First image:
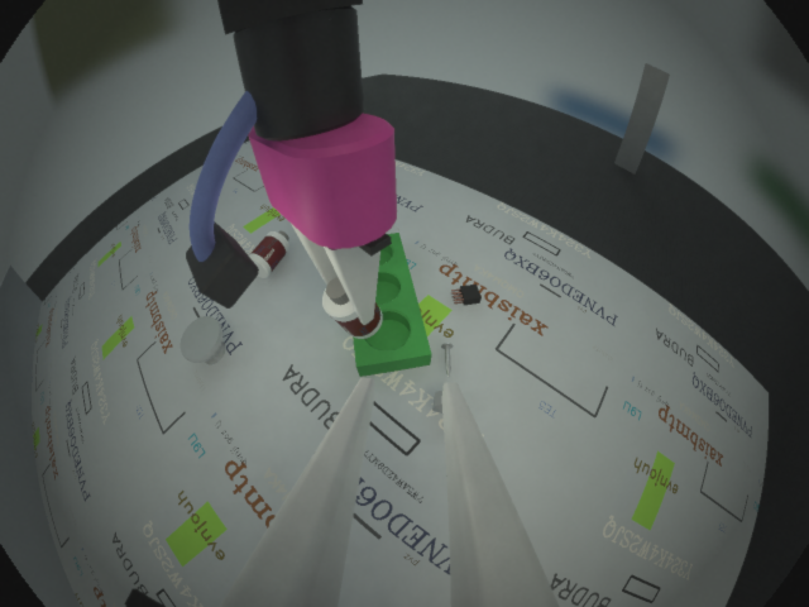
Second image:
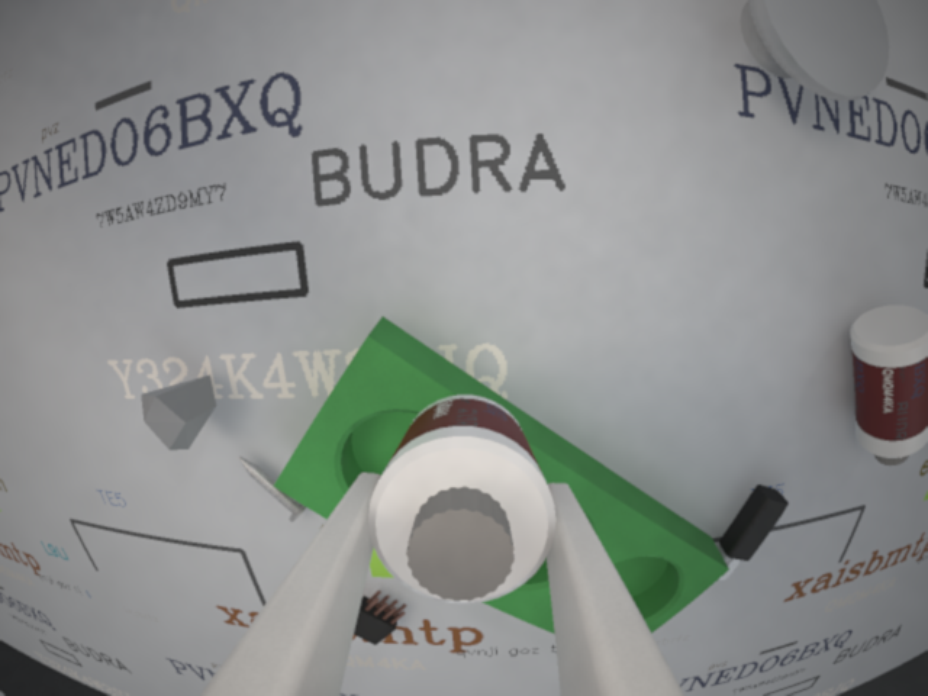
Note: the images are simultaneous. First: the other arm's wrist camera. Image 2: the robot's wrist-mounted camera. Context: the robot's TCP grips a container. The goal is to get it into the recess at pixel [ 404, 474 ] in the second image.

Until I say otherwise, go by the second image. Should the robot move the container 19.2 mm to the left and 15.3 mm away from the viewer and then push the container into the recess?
No. Tilt the container's back end 15 degrees away from the viewer, pivoting on its leading end. Then make that move, and push it straight in.
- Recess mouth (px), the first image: [387, 328]
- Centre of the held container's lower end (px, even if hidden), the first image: [363, 320]
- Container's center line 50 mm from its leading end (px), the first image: [345, 298]
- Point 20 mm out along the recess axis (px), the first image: [386, 317]
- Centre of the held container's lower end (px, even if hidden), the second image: [464, 455]
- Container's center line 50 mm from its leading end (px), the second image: [462, 517]
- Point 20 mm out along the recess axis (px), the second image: [395, 508]
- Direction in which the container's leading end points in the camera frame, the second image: [0.03, -0.07, 1.00]
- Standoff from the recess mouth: 5.9 mm
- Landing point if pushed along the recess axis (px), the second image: [465, 446]
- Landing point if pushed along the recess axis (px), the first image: [364, 323]
